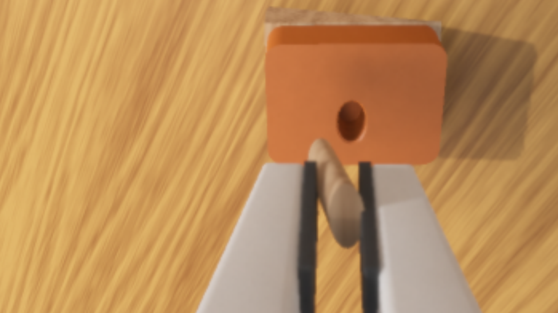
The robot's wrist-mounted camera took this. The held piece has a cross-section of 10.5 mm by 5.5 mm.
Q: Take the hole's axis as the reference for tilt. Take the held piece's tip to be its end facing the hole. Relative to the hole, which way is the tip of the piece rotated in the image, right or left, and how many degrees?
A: Left, 8.6 degrees
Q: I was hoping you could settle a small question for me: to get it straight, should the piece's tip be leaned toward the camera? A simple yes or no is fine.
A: Yes
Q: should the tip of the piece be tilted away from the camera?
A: no
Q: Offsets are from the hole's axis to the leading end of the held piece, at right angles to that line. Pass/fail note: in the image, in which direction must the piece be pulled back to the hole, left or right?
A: Right
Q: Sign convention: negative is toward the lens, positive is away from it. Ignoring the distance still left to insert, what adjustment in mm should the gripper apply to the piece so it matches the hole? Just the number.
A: 11.0
